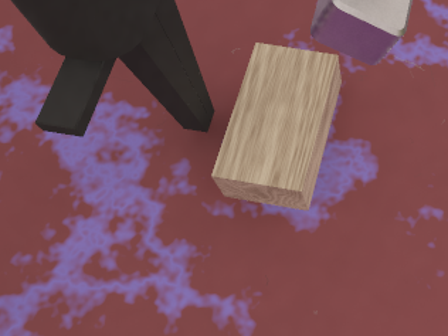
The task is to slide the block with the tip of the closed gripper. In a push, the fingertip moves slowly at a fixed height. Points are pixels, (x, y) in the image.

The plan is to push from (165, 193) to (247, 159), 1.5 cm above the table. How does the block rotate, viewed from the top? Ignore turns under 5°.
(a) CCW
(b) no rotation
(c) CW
a
